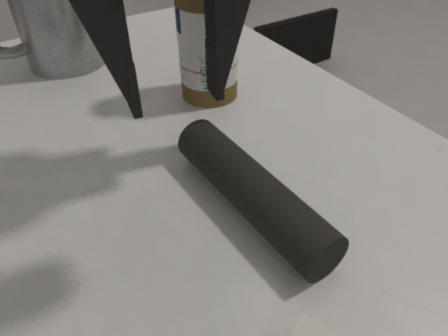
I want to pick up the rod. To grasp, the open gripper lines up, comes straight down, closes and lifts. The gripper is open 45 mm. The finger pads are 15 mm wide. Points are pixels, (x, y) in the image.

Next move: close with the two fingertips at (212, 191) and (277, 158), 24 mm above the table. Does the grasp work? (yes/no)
no
